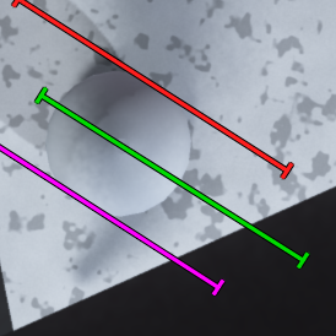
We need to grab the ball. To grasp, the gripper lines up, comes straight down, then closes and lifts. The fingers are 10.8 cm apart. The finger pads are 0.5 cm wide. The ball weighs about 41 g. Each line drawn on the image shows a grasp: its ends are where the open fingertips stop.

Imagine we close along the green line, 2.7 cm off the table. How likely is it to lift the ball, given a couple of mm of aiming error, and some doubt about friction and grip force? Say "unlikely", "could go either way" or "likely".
likely
